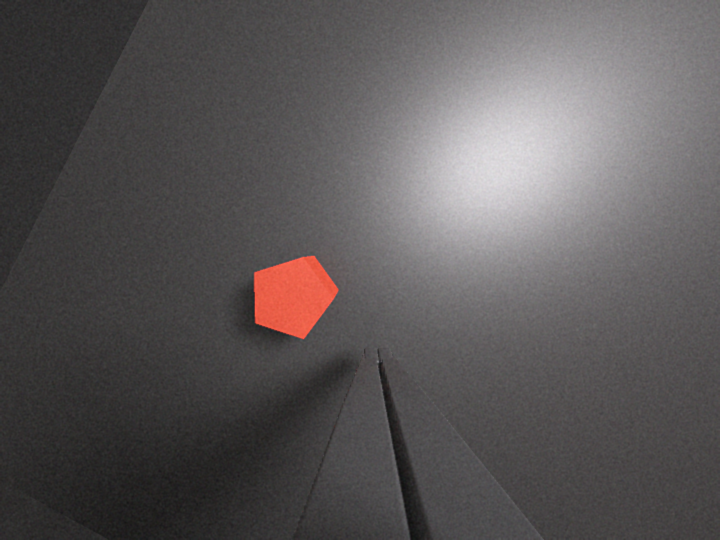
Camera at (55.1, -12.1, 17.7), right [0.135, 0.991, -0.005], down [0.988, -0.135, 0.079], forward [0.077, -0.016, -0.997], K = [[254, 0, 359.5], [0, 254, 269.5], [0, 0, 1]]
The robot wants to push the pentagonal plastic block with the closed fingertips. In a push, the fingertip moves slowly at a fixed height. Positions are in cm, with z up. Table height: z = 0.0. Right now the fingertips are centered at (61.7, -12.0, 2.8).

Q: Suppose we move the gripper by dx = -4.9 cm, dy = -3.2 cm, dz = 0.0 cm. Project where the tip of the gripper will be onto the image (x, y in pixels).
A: (312, 285)

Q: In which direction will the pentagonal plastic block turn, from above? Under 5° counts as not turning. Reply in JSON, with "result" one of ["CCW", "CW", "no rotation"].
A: {"result": "CCW"}

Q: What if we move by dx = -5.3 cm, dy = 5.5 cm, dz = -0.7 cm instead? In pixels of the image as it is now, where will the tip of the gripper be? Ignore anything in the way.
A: (454, 258)

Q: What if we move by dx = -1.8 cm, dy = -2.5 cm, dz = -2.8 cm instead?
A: (336, 321)
